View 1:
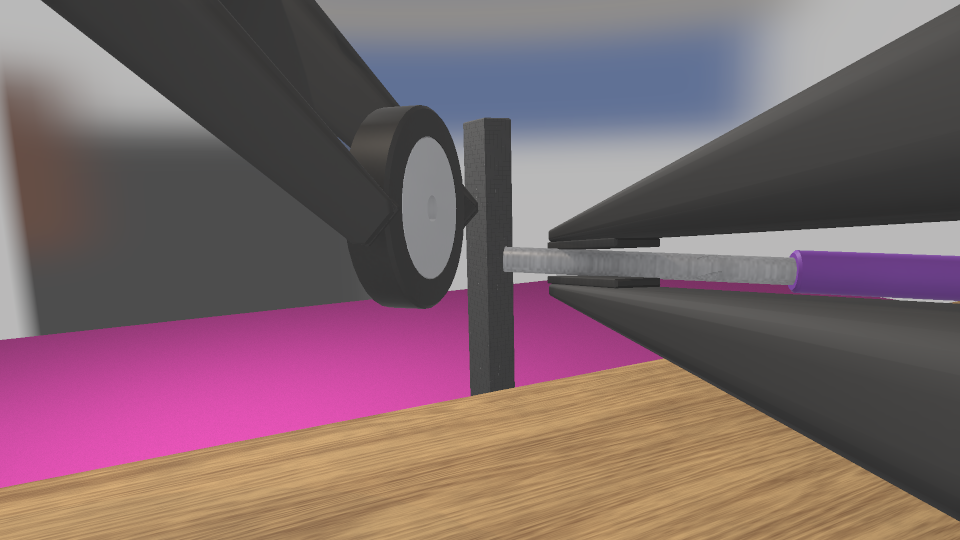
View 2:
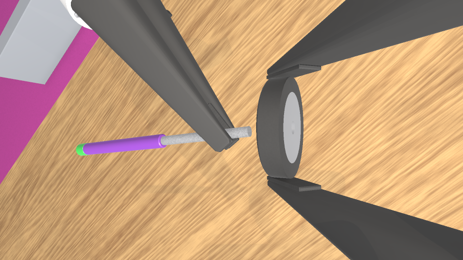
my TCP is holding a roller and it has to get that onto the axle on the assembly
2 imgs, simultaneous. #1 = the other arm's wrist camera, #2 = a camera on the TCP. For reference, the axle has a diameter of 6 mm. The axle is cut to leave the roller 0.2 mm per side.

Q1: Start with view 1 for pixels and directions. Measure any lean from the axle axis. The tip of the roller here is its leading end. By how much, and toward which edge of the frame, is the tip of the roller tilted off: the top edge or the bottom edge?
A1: 1.8° toward the top edge

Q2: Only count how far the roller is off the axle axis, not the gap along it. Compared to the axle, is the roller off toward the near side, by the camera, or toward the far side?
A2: Toward the near side, 0.9 mm.

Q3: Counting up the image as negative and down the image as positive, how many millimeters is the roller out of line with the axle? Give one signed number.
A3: -11.4 mm

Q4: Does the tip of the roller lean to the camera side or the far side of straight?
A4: It leans to the camera side, by 6.0°.

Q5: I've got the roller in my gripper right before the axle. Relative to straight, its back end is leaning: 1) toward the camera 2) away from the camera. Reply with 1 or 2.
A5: 2
